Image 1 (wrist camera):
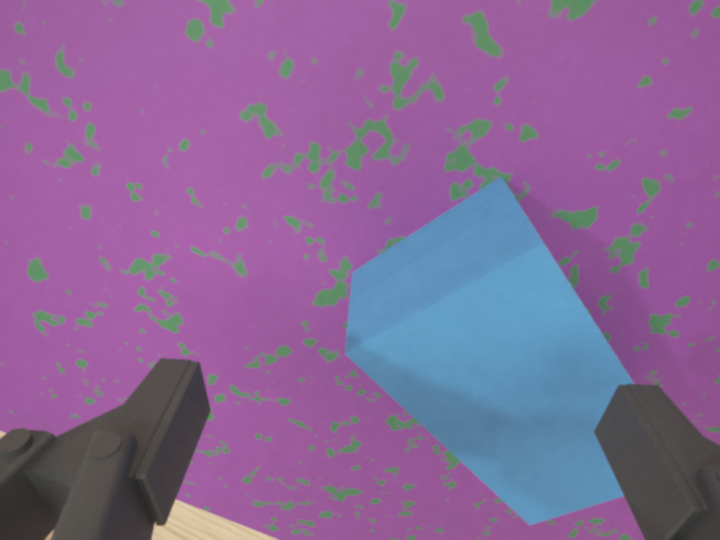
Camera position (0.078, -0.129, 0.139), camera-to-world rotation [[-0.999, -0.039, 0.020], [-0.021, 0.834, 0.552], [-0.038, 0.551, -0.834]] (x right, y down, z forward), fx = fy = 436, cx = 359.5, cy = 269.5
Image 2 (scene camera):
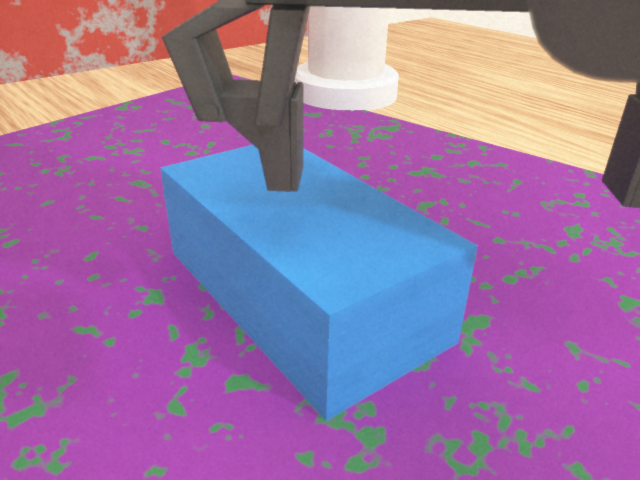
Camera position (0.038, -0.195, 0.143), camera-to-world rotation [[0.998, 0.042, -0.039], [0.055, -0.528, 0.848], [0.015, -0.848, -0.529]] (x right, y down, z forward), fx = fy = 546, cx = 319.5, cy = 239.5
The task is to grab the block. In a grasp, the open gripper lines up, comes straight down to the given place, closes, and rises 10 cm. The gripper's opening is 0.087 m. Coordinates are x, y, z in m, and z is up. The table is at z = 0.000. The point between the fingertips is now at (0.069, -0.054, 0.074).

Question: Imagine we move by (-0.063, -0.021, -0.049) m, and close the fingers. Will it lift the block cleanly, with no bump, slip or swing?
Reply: No.

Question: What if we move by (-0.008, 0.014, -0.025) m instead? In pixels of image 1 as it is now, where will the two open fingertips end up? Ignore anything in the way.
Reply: (272, 352) and (579, 369)

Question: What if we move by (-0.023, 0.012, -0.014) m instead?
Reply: (321, 379) and (658, 397)
